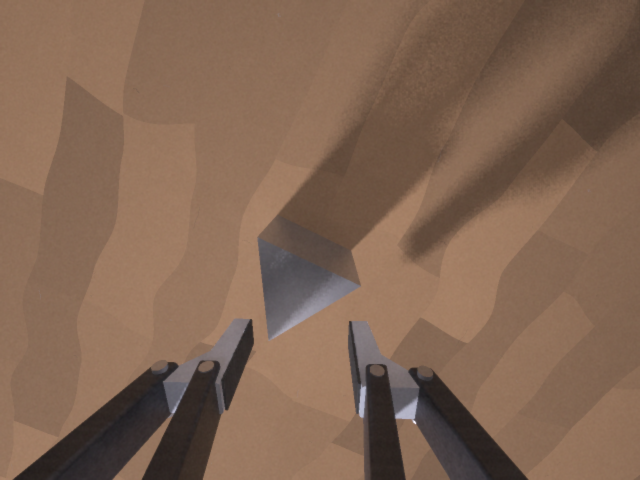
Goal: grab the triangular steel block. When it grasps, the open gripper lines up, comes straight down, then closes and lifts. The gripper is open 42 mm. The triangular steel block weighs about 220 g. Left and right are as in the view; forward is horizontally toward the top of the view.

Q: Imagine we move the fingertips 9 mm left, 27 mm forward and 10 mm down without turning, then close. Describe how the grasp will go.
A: A finger hits the triangular steel block on the way in.
